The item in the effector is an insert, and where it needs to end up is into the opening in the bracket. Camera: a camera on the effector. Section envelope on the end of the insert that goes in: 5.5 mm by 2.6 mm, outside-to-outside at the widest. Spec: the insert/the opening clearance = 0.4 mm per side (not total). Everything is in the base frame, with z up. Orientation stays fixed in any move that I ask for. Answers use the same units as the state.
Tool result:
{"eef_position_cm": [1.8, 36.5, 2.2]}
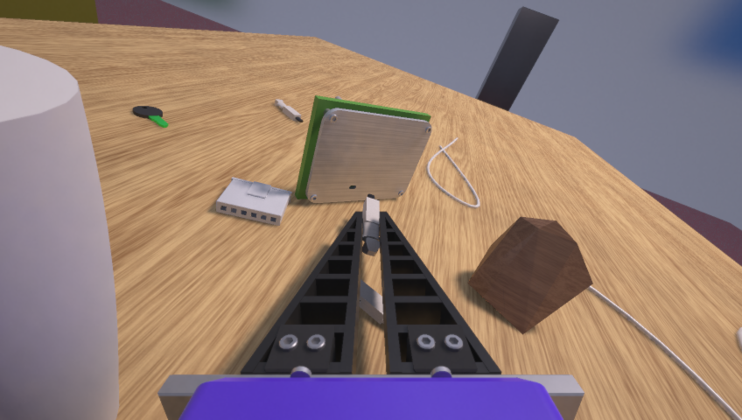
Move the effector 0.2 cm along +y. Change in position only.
[0.0, 0.2, 0.0]
